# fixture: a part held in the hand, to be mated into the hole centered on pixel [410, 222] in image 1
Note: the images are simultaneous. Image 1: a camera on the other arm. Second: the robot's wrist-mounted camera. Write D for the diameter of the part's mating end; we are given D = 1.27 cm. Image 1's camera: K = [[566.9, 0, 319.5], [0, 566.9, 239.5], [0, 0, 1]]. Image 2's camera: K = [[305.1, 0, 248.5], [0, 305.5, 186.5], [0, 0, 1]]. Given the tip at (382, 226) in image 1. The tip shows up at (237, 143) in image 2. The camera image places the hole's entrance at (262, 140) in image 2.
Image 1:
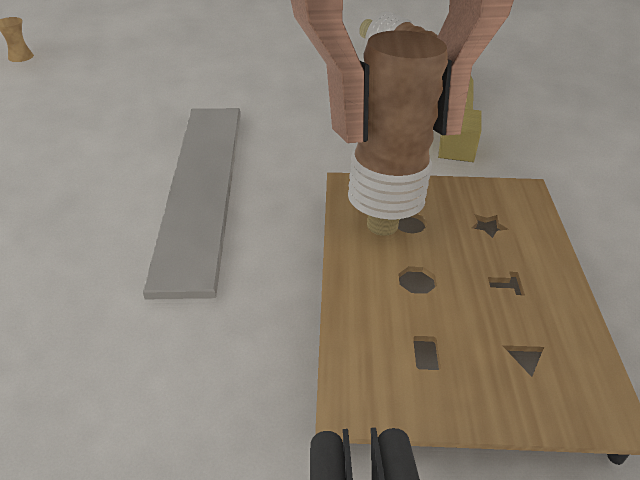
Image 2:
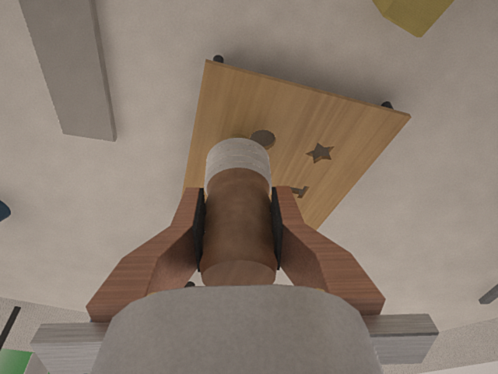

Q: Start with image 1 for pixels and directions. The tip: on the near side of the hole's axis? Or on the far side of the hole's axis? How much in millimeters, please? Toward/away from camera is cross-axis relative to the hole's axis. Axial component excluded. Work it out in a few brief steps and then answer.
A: Image 1: tip at (382, 226), hole at (410, 222)
Image 2: tip at (237, 143), hole at (262, 140)
Let g be the gap along the axis, d the offset away from image 1's camera, and s the offset to the right in image 1
s ≈ -11.0 mm
In image 1 it looks -3.5 mm out along the axis: 0.77 g + 0.64 d + 0.02 s = -3.5
In image 2 it looks 1.2 mm out along the axis: 0.66 g - 0.67 d + 0.35 s = 1.2
Solving: g = 1.1 mm, d = -6.5 mm
Answer: 6.5 mm to the near side
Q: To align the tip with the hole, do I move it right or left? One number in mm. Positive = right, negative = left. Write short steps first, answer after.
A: Tip at (382, 226), hole at (410, 222)
Gap along the axis ≈ 1.1 mm
Pushed straight in, it lands at (382, 228)
Its miss has a component of 26.9 px left
Scale that way ≈ 2.44 px/mm
Offset = 26.9 / 2.44 = 11.0 mm
Answer: 11.0
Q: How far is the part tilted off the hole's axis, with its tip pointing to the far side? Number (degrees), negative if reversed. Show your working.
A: Tip at (382, 226)
50 mm back along its center line: (397, 114)
If it were straight, that would be at (394, 118)
The difference has a component of 4.9 px to the far side
At about 1.44 px/mm, that's 4.9 / 1.44 = 3.4 mm
Its rear end leans asin(3.4 / 50) = 4° that way, so its tip points to the near side
Answer: -4
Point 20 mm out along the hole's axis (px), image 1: (416, 183)
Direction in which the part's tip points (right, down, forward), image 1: [-0.04, 0.78, 0.62]
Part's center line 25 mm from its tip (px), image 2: (238, 177)
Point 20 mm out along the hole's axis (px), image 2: (263, 168)
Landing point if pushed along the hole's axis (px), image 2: (238, 142)
